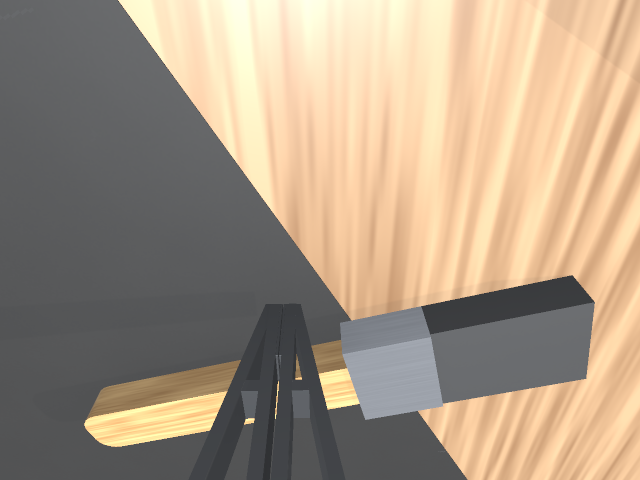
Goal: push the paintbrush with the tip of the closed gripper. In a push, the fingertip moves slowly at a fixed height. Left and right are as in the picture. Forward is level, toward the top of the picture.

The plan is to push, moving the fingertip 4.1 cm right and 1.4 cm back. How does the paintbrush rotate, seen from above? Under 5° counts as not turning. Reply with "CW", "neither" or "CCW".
CW

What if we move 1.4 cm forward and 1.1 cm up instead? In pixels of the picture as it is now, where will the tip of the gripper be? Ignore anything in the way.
(278, 304)

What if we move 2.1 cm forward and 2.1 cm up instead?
(273, 312)
